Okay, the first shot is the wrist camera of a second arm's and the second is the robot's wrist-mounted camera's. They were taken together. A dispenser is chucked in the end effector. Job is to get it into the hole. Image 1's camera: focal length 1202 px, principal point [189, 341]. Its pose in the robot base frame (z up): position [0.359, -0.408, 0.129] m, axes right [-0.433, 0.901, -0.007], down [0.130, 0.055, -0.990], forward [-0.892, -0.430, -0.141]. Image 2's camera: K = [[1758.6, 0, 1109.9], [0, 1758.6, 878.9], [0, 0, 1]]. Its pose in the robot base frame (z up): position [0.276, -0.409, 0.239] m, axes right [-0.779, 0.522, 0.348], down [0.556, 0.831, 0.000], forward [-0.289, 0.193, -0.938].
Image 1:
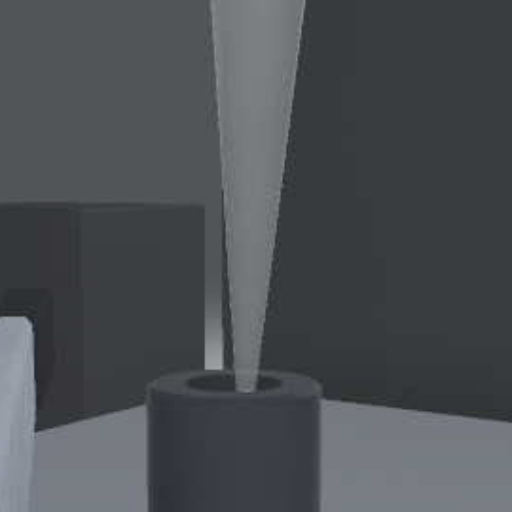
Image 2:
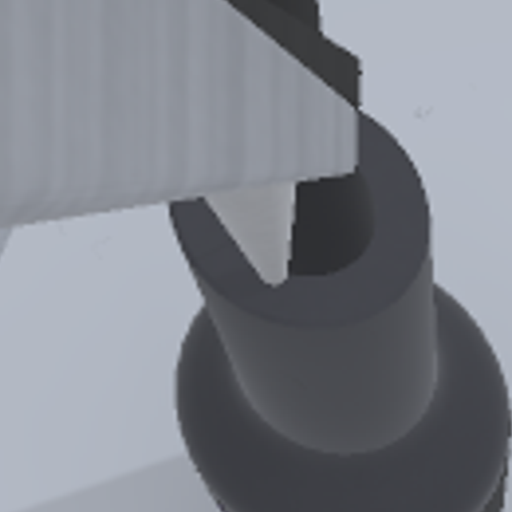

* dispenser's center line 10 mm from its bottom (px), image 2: [259, 225]
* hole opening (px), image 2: [301, 207]
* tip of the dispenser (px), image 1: [245, 390]
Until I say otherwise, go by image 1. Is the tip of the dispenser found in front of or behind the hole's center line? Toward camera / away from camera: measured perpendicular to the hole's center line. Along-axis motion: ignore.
in front
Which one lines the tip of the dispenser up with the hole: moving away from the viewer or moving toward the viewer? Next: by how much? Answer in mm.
away, 4.8 mm
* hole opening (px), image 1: [233, 382]
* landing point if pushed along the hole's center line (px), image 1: [245, 392]
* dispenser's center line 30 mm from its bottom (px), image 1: [256, 42]
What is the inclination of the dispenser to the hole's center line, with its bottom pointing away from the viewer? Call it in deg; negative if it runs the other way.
1
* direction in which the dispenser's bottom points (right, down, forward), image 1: [-0.02, 0.99, 0.16]
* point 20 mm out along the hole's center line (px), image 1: [233, 164]
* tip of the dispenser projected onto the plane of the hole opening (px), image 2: [273, 272]
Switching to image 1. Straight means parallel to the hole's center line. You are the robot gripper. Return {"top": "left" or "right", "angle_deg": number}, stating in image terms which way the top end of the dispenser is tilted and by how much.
{"top": "right", "angle_deg": 2}
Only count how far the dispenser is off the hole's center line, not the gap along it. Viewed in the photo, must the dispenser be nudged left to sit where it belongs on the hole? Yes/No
Yes
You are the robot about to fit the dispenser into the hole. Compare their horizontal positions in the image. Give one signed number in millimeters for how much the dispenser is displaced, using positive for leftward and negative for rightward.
-1.1 mm
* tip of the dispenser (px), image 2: [273, 271]
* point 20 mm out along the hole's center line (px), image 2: [272, 80]
